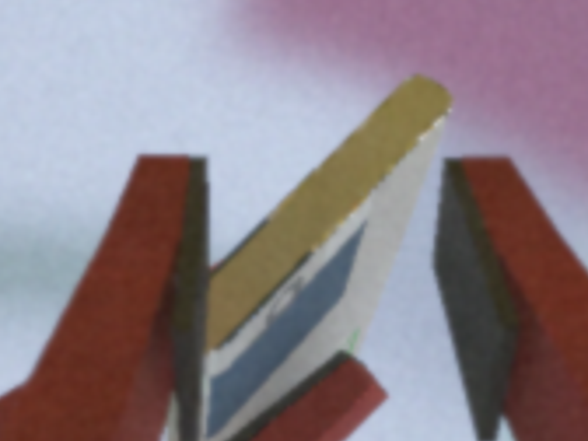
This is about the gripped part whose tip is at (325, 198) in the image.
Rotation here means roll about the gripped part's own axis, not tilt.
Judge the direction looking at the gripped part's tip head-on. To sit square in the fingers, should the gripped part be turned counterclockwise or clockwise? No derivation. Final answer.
clockwise
